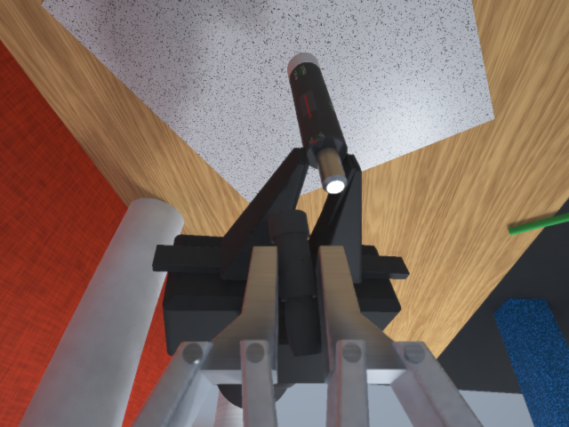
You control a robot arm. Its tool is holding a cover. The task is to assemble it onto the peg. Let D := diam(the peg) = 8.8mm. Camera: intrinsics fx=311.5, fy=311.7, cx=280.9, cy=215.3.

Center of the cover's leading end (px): [287, 216]
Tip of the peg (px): [335, 187]
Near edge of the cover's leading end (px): [284, 209]
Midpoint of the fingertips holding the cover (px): [297, 259]
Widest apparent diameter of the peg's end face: 17 px
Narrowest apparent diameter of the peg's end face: 11 px
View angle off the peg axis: 47 deg
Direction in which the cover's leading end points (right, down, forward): [-0.13, -0.92, 0.37]
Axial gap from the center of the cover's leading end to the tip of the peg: 5 mm
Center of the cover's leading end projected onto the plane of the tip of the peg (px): [285, 206]
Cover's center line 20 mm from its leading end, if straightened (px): [293, 265]

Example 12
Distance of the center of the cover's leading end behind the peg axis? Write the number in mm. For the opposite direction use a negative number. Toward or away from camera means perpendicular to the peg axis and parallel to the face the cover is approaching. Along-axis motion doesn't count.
5

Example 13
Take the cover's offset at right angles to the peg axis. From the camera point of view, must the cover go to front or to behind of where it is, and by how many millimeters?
To front, 5 mm

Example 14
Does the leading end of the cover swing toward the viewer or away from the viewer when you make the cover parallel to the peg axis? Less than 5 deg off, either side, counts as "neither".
Away

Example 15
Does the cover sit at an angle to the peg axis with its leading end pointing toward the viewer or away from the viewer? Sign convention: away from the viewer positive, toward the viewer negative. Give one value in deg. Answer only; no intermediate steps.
-18
